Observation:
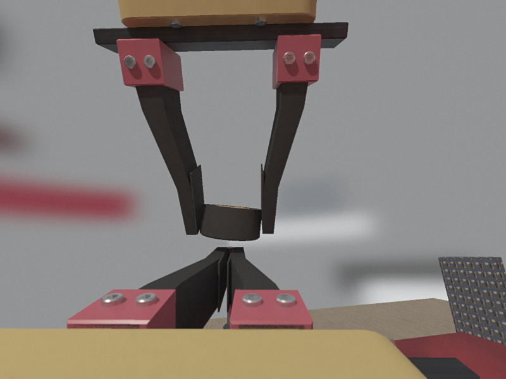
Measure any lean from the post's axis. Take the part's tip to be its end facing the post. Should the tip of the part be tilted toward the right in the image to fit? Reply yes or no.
yes
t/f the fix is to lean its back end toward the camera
true
